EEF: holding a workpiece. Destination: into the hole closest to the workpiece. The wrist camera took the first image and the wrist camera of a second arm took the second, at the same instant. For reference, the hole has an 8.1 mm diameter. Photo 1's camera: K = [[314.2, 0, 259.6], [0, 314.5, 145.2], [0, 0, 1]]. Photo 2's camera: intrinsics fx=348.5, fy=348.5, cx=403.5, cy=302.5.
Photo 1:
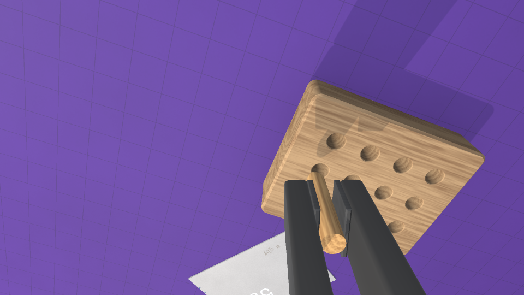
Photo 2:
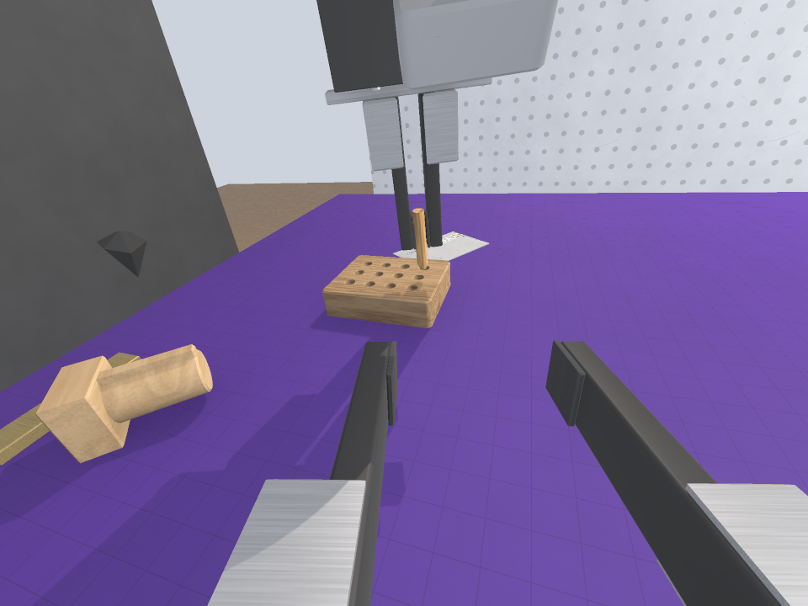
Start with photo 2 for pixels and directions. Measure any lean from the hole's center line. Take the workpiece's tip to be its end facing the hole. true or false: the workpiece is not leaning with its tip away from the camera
false
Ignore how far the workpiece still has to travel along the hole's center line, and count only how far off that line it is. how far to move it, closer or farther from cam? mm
farther, 2.8 mm
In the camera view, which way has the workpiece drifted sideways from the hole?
To the right
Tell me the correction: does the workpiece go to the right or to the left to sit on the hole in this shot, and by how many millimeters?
To the left, 4.0 millimeters
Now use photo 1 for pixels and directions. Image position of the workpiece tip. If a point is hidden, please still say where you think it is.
(314,175)
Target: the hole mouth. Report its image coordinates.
(320,171)
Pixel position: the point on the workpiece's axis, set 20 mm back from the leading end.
(321,200)
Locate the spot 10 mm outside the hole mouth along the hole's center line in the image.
(322,183)
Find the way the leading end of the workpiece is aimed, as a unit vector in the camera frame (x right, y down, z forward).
[0.03, -0.38, 0.93]
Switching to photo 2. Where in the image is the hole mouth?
(418,277)
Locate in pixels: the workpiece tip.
(423,268)
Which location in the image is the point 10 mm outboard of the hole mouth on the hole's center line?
(417,265)
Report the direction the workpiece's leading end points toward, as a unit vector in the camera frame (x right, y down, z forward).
[0.10, 0.79, 0.60]
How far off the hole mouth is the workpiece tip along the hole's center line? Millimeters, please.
8.5 mm
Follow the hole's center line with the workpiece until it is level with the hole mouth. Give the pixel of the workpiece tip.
(423,278)
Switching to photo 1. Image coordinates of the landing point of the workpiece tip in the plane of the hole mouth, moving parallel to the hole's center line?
(312,165)
